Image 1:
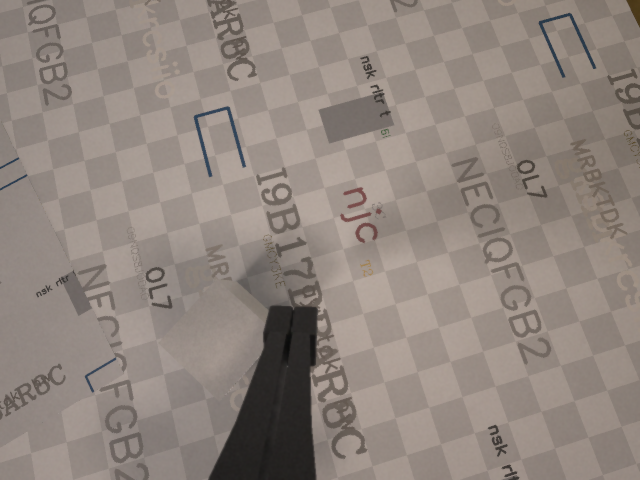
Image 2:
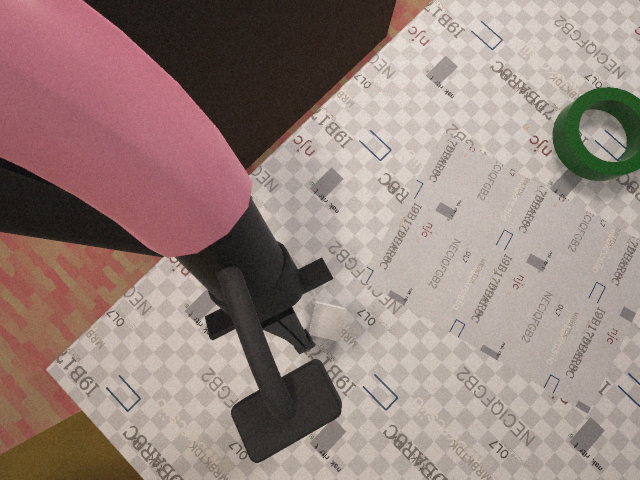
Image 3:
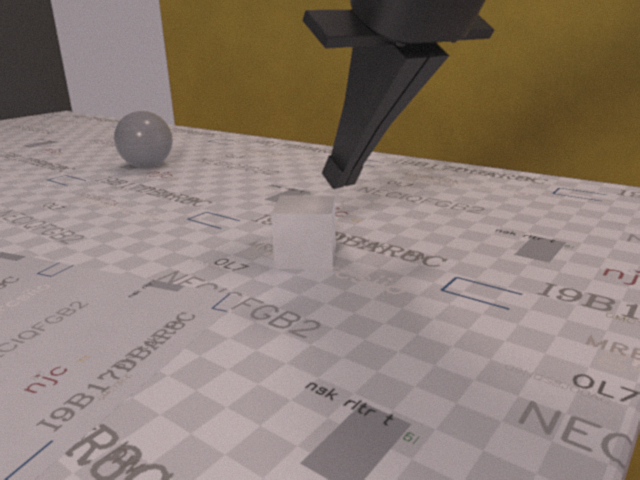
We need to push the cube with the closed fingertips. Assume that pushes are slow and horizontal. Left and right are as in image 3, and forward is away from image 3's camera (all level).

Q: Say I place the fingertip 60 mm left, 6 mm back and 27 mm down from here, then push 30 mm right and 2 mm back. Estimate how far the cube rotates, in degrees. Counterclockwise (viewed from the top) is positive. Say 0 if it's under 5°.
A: -18
